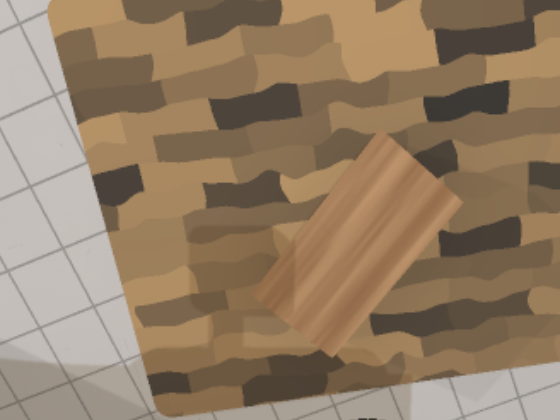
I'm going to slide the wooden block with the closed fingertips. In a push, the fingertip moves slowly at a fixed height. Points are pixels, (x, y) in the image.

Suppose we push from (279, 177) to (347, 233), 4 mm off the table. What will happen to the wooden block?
It slides along with almost no turn.
